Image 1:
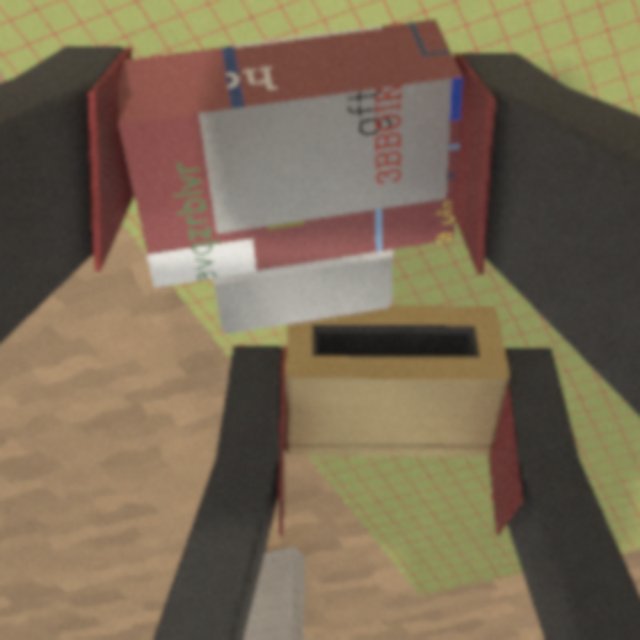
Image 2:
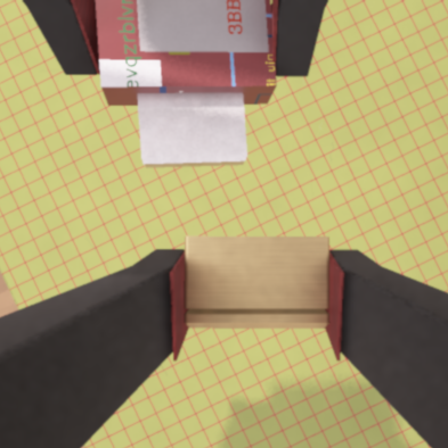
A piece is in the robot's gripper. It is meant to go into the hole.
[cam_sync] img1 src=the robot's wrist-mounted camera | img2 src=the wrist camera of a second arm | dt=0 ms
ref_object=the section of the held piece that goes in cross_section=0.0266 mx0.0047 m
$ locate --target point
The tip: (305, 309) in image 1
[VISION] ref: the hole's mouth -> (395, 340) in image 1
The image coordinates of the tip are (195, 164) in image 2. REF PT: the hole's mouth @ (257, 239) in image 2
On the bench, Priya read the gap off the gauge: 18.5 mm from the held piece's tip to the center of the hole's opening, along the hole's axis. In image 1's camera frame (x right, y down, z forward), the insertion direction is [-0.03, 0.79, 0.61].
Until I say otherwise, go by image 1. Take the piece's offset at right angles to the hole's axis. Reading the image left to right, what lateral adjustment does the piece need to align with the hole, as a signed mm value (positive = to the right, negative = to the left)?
+15.1 mm

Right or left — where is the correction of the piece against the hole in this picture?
Right

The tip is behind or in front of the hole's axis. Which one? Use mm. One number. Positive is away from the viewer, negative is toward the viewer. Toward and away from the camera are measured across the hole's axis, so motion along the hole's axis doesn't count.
-10.3

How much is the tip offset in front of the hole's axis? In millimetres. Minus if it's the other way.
10.3

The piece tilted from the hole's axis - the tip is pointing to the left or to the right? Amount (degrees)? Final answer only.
right, 4.0°

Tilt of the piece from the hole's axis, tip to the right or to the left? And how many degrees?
right, 4.0°

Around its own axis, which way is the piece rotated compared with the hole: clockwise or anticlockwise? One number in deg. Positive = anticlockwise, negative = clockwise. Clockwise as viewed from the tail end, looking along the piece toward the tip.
8.9

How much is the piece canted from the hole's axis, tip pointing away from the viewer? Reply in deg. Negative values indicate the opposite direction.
0.9

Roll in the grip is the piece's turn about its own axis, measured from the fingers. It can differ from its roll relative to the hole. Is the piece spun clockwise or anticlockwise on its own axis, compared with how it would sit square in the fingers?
anticlockwise
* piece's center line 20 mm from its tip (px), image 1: (298, 219)
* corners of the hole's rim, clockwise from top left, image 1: (317, 328), (470, 329), (474, 353), (318, 352)
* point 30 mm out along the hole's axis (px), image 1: (409, 218)
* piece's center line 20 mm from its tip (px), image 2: (190, 87)
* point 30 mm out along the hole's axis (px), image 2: (257, 130)
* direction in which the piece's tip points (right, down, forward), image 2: [0.07, 1.00, -0.01]
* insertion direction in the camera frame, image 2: [0.00, 1.00, -0.02]
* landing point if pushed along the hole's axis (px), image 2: (195, 235)
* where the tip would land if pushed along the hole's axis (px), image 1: (303, 382)

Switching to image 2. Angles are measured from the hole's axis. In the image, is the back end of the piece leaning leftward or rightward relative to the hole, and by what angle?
Leftward, 4.1°

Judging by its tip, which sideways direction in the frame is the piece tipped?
Right
